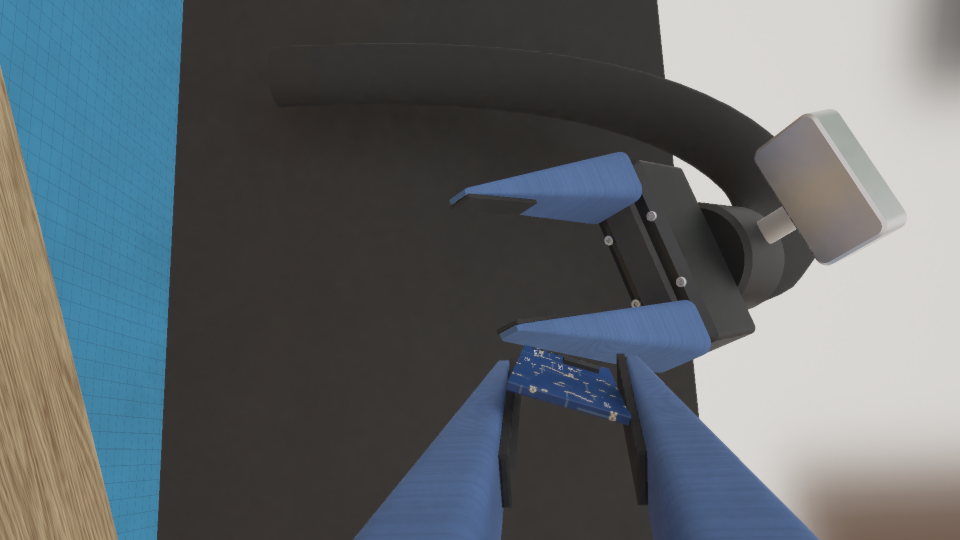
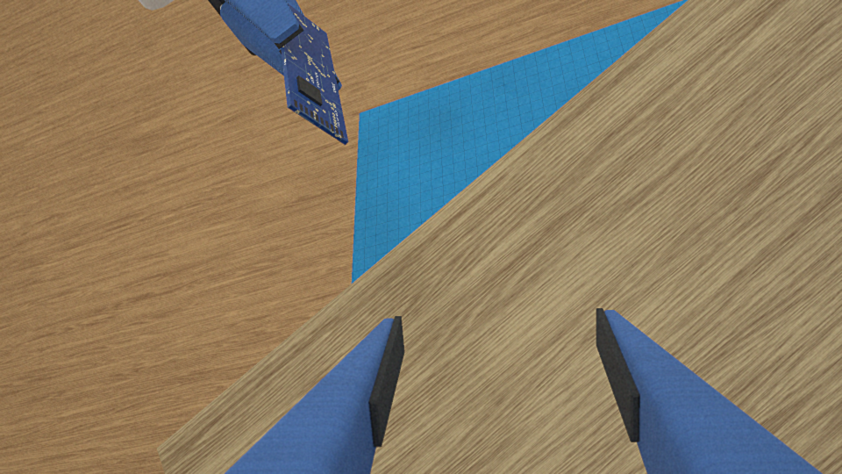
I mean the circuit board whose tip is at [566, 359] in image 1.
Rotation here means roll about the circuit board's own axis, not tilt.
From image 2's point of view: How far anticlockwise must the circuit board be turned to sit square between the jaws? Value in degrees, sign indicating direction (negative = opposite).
-18.2
